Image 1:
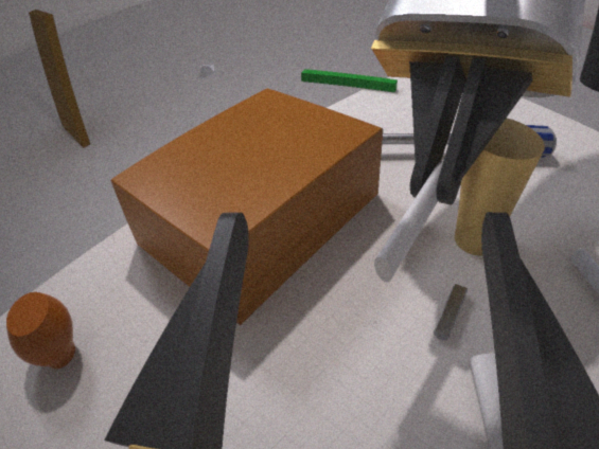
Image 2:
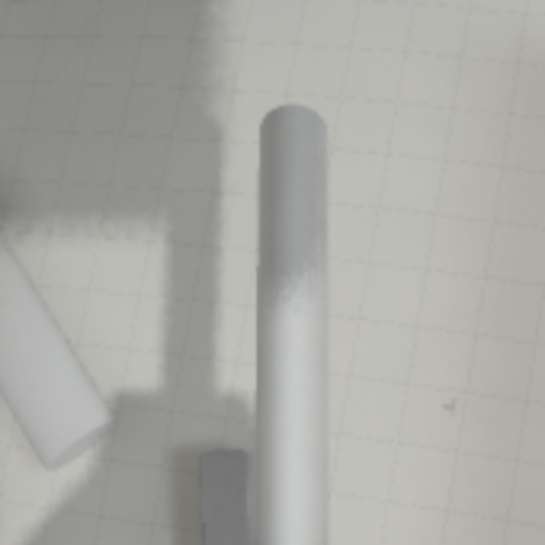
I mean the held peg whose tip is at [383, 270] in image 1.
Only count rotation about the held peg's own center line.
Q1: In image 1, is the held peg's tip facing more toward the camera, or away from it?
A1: toward
